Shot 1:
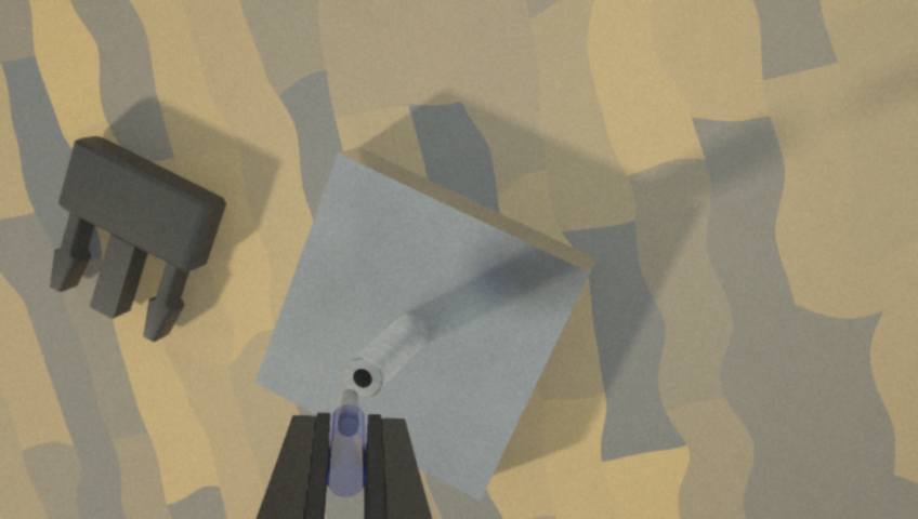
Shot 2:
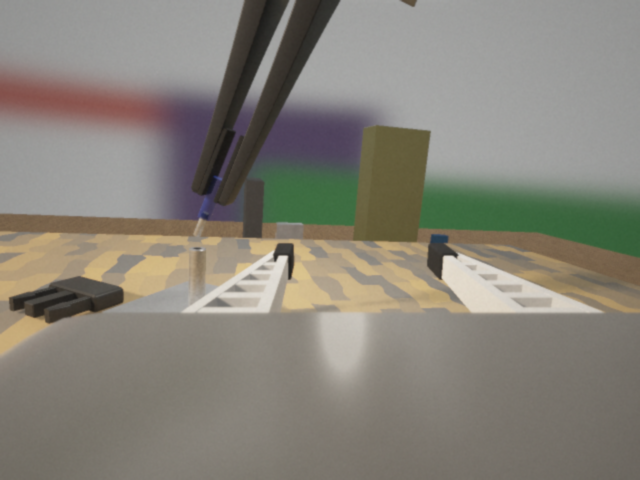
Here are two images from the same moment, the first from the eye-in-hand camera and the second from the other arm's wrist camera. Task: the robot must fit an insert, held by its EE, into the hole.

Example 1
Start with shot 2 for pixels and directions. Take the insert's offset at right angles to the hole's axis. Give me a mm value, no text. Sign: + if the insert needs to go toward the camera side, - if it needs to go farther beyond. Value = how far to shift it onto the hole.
-1
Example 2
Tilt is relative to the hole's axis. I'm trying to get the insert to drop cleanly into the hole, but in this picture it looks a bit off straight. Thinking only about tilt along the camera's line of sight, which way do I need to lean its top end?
Away from the camera
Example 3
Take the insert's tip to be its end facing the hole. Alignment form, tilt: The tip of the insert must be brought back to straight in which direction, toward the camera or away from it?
The tip must be brought back 8° toward the camera.
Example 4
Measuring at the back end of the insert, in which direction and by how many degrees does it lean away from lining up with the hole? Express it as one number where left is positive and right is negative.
-19°
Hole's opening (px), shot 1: [362, 378]
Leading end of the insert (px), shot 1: [349, 397]
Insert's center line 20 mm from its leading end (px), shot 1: [347, 445]
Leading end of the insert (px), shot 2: [196, 235]
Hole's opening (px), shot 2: [197, 248]
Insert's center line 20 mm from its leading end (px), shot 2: [211, 200]
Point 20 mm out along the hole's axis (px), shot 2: [197, 210]
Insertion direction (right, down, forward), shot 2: [-0.07, 0.98, 0.20]
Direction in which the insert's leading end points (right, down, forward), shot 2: [-0.42, 0.88, 0.21]
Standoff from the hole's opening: 7 mm
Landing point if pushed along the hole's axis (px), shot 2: [196, 248]
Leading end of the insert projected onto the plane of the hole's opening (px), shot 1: [362, 384]
